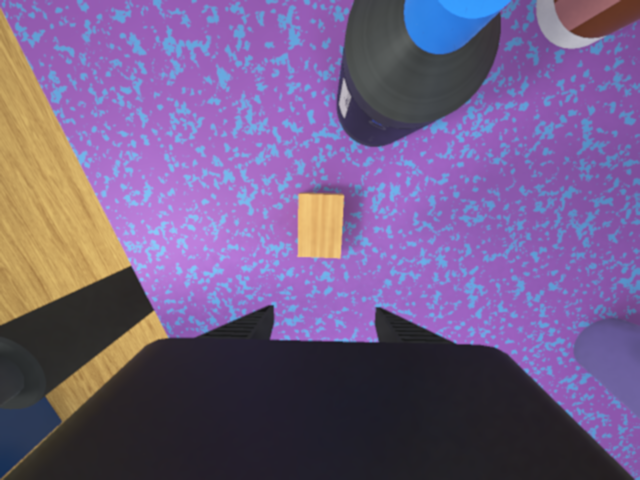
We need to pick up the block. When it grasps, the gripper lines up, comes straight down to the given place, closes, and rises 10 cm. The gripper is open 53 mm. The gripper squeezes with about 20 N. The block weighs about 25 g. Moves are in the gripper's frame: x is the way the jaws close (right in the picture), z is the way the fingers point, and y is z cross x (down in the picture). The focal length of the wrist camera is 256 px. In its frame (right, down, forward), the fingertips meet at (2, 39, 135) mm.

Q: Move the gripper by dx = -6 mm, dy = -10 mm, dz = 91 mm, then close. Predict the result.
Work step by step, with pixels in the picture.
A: Open fingertips: (288, 248) and (349, 249)
Their height above the table: 18 mm
Way in: clear.
The fingers overlap it by 3 mm from their tips.
Width at the pads: 36 mm
Once gripped, the pads press on it head-on.
Weight: about 25 g
Center of mass: (320, 224), 20 mm horizontally from the middle of where it's gripped
The pads can hold that.
Answer: It's held firmly, and lifts cleanly.

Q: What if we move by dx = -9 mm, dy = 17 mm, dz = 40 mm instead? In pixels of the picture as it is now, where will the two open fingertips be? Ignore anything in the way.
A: (272, 304) and (349, 306)

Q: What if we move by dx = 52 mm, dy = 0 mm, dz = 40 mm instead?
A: (362, 284) and (441, 286)

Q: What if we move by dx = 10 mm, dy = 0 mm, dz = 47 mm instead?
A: (301, 279) and (376, 280)

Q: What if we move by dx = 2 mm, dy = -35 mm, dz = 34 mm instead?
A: (285, 234) and (370, 235)

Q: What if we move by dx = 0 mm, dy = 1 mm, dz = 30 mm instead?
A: (283, 290) and (366, 292)

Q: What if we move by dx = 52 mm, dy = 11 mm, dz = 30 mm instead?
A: (363, 305) and (446, 307)

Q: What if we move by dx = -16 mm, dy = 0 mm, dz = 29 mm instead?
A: (259, 289) and (342, 290)

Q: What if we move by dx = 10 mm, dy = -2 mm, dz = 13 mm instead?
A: (296, 298) and (389, 300)
